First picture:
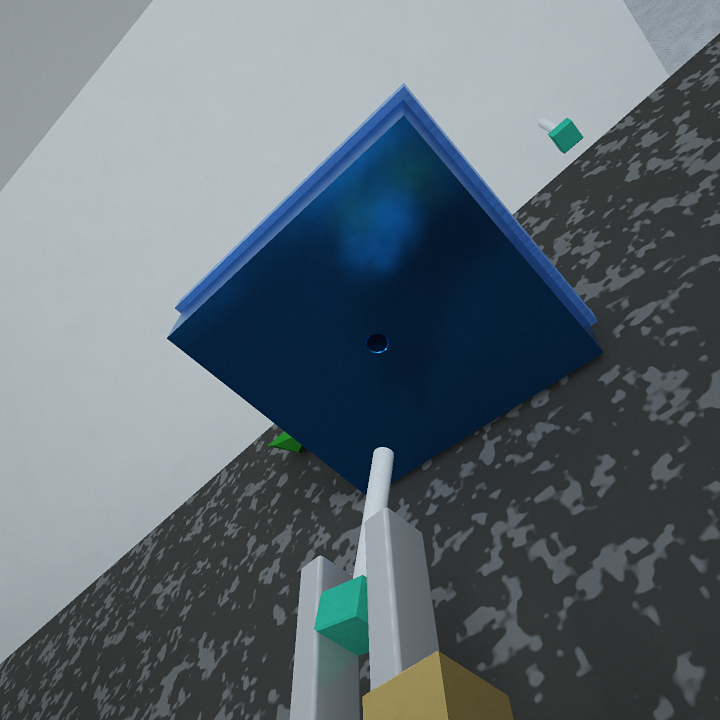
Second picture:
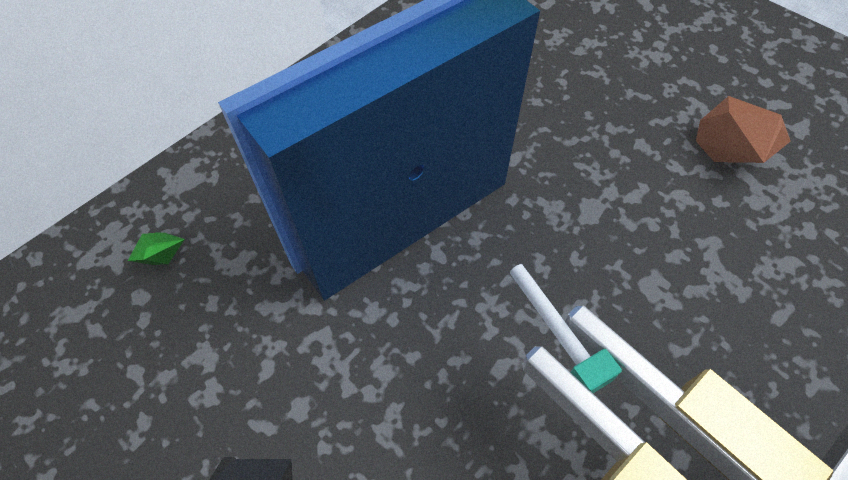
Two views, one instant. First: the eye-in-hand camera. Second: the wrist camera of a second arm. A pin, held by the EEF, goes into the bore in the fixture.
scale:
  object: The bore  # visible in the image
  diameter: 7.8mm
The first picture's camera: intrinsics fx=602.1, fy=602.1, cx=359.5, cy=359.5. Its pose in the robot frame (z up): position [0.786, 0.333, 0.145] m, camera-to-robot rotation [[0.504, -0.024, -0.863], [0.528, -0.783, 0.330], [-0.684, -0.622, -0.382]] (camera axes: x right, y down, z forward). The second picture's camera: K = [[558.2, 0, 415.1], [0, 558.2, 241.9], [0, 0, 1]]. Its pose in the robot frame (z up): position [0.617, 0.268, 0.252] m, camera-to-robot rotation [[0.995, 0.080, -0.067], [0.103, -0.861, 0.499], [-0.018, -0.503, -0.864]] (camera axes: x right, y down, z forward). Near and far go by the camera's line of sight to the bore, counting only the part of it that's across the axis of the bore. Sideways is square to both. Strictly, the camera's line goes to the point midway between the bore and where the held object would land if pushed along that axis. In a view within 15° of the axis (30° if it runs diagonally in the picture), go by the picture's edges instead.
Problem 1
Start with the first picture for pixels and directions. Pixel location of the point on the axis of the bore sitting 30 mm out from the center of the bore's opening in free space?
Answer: (374, 393)
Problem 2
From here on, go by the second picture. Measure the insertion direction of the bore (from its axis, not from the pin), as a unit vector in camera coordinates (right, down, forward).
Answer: [-0.59, -0.69, 0.41]
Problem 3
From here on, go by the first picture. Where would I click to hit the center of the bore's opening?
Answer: (377, 343)
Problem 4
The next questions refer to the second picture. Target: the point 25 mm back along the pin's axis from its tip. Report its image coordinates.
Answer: (554, 321)
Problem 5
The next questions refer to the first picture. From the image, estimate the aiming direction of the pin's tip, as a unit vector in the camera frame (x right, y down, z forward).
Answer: [0.14, -0.63, 0.76]
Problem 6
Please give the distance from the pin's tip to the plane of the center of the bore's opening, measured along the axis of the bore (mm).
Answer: 60.1
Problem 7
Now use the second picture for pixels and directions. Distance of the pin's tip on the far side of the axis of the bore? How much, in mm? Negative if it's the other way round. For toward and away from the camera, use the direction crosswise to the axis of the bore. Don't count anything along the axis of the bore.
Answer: 2.7
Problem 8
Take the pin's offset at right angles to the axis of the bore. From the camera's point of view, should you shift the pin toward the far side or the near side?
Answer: The near side
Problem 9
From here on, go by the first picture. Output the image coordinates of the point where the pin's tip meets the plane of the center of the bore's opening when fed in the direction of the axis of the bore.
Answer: (386, 340)
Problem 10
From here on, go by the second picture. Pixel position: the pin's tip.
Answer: (516, 269)
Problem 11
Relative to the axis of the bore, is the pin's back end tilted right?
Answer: no
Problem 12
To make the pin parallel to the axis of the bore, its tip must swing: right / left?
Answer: left
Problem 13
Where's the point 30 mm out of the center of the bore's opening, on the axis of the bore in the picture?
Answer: (460, 219)
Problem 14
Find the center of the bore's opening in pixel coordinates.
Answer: (416, 172)
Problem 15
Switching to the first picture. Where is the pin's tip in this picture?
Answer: (383, 454)
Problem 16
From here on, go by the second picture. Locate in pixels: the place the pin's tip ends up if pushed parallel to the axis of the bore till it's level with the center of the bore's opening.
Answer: (423, 170)
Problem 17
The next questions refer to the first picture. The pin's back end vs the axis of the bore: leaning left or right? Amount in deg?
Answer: 5 degrees left
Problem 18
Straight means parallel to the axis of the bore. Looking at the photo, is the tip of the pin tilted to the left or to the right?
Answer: To the right.
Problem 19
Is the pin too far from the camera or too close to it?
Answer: Too close to the camera, by 1.6 mm.
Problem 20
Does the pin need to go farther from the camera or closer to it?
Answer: Farther from the camera, by 1.6 mm.
